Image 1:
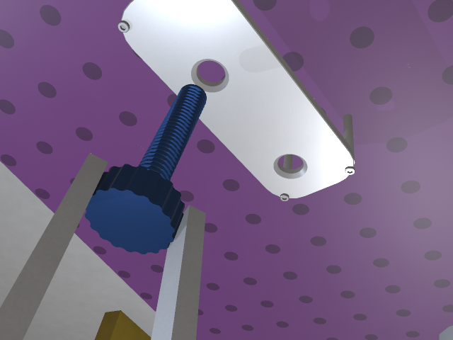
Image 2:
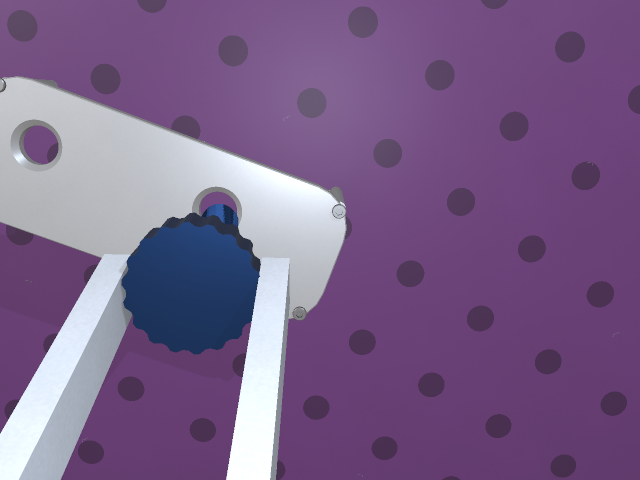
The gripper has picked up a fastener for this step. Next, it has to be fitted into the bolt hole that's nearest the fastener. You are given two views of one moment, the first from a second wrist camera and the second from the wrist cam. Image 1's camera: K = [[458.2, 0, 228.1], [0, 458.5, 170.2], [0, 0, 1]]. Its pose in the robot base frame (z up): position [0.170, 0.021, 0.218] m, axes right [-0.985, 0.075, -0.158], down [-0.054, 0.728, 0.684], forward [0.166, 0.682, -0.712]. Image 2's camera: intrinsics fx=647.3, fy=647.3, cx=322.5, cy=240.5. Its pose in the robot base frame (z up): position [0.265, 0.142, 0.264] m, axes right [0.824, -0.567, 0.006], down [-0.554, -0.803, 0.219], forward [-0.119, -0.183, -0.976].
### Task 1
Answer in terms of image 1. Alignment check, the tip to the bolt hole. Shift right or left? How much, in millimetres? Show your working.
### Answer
Tip at [193, 95], bolt hole at [209, 76]
Gap along the axis ≈ 18.7 mm
Pushed straight in, it lands at [202, 71]
Its miss has a component of 8.5 px left
Scale that way ≈ 2.25 px/mm
Offset = 8.5 / 2.25 = 3.8 mm
Answer: Right, 3.8 mm
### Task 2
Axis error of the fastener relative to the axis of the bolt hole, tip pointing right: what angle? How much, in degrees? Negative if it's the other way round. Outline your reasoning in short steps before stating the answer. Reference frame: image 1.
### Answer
Tip at [193, 95]
50 mm back along its center line: [153, 174]
If it were straight, that would be at [162, 179]
The difference has a component of 9.7 px left
At about 2.98 px/mm, that's 9.7 / 2.98 = 3.3 mm
Its rear end leans asin(3.3 / 50) = 4° that way, so its tip points right
Answer: 4
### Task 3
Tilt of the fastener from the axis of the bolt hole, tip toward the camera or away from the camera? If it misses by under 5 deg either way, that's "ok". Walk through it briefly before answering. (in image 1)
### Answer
If it were straight, the fastener would be seen about 37° from end-on
It's seen about 36° from end-on
Its rear end leans 37 - 36 = 1° toward the camera, so its tip points away from the camera
Answer: ok
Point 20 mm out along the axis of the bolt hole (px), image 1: [201, 101]
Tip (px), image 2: [220, 221]
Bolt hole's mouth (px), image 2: [217, 211]
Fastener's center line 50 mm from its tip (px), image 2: [203, 261]
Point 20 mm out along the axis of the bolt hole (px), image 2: [207, 222]
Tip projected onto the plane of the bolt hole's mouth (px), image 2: [228, 211]
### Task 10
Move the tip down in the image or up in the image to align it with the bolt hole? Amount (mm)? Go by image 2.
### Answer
Down, 0.1 mm
